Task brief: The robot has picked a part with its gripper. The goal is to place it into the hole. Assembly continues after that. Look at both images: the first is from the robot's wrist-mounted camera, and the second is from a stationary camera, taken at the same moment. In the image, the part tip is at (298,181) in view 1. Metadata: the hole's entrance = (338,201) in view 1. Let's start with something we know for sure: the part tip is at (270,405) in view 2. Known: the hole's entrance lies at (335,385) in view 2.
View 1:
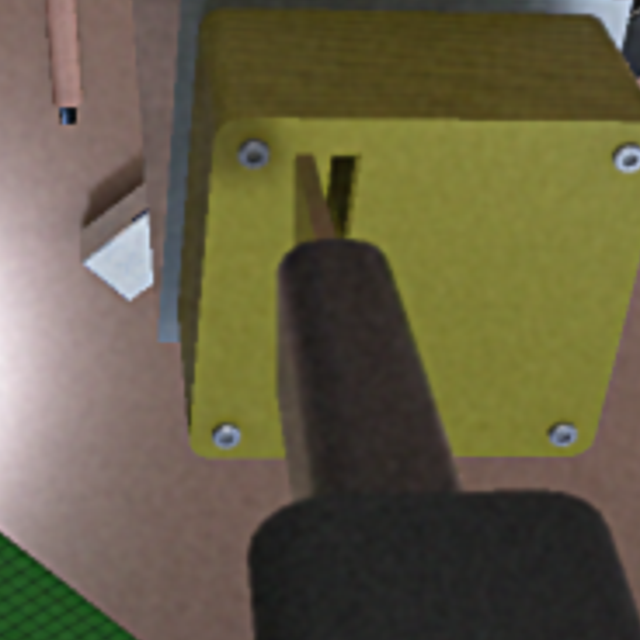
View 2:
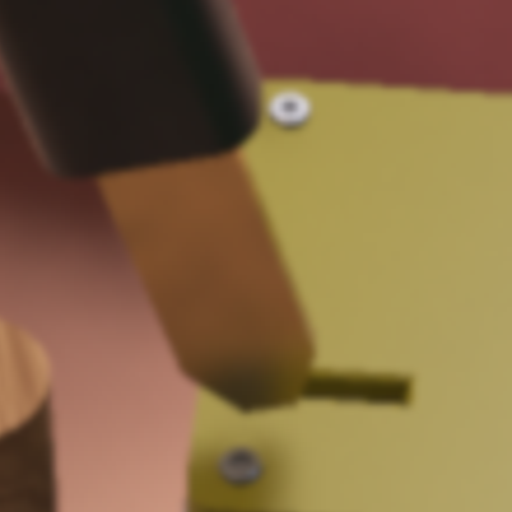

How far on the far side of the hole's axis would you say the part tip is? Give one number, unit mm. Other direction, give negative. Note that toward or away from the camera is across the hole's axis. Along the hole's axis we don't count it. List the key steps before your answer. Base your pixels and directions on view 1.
View 1: tip at (298,181), hole at (338,201)
View 2: tip at (270,405), hole at (335,385)
Let g be the gap along the axis, d the offset away from view 1's camera, and s the offset to the right in view 1
s ≈ -4.7 mm
In view 1 it looks -3.9 mm out along the axis: 0.63 g + 0.78 d + 0.01 s = -3.9
In view 2 it looks -6.6 mm across the axis (right is positive): 0.98 d - 0.2 s = -6.6
Solving: g = 3.4 mm, d = -7.7 mm
So: -7.7
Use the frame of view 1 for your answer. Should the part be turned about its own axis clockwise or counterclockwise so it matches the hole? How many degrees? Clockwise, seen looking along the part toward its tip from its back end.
4° clockwise
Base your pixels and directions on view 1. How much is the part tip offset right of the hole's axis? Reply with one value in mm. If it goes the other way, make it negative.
-4.7
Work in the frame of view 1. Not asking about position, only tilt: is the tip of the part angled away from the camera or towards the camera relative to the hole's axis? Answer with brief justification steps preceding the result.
If it were straight, the part would be seen about 38° from end-on
It's seen about 23° from end-on
Its back end leans 38 - 23 = 15° towards the camera, so its tip points away from the camera
So: Away
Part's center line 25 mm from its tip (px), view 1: (316,259)
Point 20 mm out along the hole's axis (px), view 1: (362,298)
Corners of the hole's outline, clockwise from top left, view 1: (332,157), (356,157), (344,244), (321,244)
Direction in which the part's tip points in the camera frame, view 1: [0.00, -0.25, 0.97]
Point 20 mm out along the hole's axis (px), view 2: (337,249)
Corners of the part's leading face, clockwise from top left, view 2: (243,405), (297,397), (296,406), (243,414)
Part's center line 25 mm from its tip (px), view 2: (204,246)
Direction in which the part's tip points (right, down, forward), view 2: [0.26, 0.67, 0.69]
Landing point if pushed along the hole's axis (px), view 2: (270,428)
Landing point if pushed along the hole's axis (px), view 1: (295,166)
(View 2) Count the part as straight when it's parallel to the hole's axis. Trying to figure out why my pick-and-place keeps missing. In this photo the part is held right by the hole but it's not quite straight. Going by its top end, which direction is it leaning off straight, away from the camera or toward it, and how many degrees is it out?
Toward the camera, 2°
